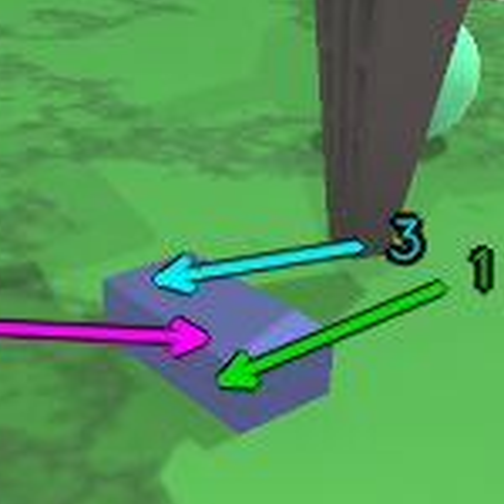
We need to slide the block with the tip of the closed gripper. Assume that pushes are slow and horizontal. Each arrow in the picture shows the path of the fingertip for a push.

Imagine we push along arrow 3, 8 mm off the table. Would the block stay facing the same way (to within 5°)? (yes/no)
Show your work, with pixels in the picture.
The push goes from [357, 246] to [161, 279].
In the picture, it goes mostly left.
The center of mass is at [213, 334]. Projected to the push's height, it's at [213, 327].
The push's line passes above the center of mass.
Pushing left, above the center of mass, turns it counterclockwise.
Answer: no
